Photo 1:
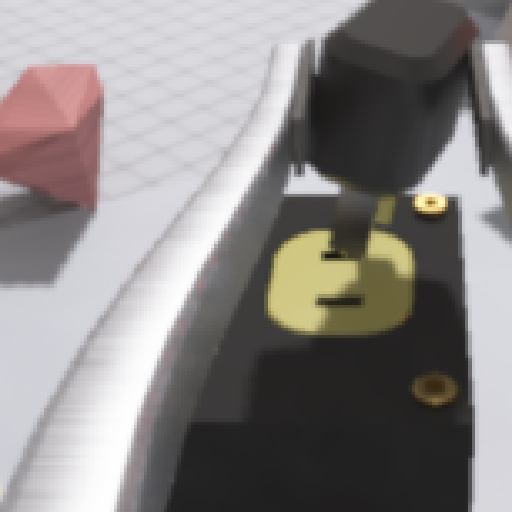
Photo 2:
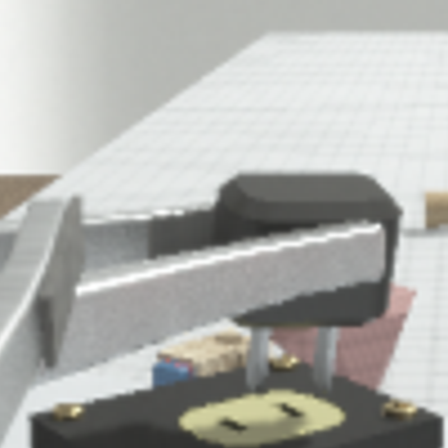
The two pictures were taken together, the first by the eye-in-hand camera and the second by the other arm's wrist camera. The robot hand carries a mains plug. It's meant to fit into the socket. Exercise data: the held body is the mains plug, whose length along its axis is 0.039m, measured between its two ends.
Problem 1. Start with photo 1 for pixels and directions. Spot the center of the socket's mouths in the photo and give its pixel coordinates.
[341, 277]
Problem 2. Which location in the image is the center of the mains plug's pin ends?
[360, 235]
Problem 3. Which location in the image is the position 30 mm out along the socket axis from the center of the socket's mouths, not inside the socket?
[339, 114]
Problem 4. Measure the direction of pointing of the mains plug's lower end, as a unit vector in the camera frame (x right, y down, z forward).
[-0.20, 0.91, 0.37]
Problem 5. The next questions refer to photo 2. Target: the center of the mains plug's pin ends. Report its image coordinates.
[287, 387]
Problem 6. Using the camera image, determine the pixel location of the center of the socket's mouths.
[261, 417]
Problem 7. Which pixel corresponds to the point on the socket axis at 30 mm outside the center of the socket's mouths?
[257, 257]
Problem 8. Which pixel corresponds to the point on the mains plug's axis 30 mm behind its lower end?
[306, 234]
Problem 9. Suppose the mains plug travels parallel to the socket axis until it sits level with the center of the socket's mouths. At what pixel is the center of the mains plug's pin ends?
[288, 417]
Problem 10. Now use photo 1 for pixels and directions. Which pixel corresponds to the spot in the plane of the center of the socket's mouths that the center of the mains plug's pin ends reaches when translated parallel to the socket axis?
[360, 264]
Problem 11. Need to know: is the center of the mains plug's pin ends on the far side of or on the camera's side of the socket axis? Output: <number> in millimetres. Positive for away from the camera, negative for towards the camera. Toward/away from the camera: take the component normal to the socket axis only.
3.7
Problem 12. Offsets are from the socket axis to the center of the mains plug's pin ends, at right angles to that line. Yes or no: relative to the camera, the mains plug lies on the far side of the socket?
Yes
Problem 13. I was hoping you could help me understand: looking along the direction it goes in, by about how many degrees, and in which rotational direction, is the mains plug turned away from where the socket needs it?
18° clockwise
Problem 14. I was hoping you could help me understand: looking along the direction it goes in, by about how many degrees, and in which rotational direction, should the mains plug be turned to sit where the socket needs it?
18° counterclockwise
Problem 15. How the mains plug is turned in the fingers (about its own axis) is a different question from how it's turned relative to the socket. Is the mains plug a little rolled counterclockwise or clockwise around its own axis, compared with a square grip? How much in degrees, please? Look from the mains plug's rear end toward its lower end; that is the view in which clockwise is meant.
clockwise, 19°
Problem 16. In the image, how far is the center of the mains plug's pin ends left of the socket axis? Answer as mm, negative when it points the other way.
-3.1
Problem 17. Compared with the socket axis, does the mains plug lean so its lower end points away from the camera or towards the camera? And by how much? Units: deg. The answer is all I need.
0°
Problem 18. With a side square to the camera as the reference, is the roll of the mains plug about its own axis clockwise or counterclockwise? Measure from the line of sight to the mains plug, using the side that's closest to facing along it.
clockwise
